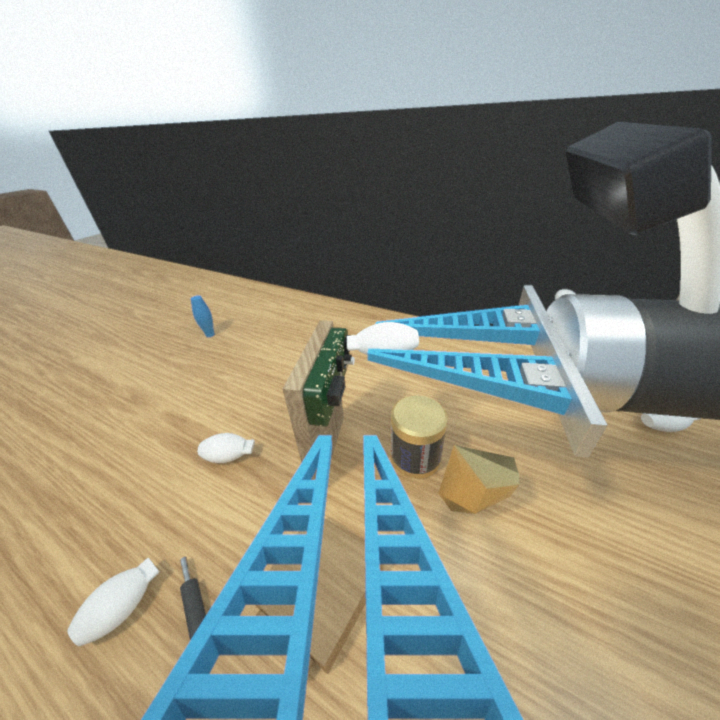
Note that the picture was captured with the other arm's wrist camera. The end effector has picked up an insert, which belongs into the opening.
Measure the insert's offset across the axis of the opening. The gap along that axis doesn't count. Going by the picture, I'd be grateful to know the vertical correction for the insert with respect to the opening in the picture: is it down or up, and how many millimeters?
Down, 30.6 mm
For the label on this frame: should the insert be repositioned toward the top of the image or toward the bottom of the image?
Bottom
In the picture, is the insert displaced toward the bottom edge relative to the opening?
No
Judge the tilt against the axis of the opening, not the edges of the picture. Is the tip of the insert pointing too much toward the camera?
Yes
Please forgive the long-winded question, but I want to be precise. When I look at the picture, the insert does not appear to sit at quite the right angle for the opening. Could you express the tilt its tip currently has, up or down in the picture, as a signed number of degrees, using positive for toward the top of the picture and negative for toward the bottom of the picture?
-9°
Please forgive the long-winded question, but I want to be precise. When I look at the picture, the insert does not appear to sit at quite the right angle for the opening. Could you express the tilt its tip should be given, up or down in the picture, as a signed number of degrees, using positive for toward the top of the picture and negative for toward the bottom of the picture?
+9°
